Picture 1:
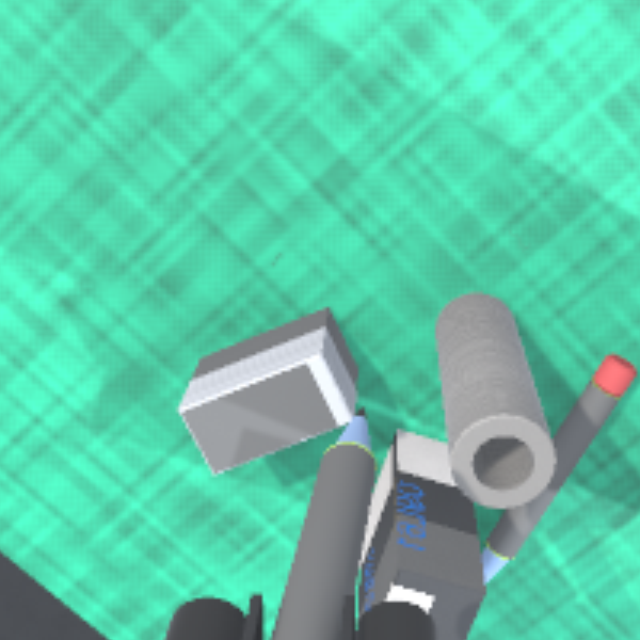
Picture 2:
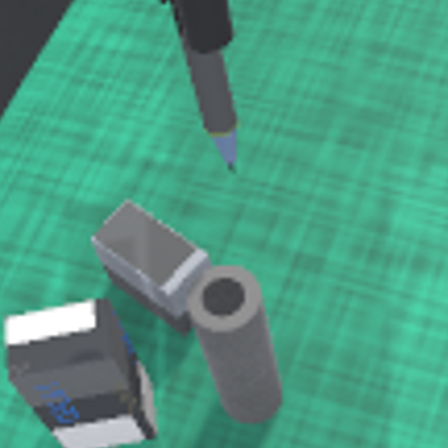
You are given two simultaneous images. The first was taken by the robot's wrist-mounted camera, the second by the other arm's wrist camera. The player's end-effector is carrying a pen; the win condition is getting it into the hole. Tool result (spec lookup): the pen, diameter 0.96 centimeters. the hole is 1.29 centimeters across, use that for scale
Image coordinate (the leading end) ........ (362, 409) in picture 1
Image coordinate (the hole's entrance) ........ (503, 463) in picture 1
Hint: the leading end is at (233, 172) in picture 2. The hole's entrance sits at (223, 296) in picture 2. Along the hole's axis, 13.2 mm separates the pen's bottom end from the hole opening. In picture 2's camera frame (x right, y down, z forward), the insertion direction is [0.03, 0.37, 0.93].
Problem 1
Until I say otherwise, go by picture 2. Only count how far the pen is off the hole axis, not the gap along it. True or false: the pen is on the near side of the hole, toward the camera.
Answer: False
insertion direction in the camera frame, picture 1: [0.00, -0.34, 0.94]
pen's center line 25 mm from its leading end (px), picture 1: (346, 475)
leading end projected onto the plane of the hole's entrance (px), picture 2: (238, 197)

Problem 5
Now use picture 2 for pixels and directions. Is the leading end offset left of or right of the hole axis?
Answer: right

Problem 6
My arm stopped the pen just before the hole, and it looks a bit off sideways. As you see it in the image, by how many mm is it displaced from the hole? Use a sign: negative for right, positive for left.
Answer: -12 mm

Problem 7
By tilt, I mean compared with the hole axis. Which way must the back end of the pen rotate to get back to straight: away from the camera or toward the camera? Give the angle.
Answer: Toward the camera, 4°

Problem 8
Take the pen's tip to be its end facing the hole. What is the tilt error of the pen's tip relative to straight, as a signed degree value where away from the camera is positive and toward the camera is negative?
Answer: -4°
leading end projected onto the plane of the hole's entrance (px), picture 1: (364, 379)
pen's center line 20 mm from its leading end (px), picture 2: (222, 128)
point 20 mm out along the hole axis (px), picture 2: (213, 262)
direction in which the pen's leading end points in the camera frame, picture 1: [0.08, -0.34, 0.94]

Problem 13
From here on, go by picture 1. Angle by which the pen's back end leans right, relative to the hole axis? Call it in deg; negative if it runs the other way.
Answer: -5

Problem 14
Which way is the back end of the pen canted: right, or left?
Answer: It's canted left.
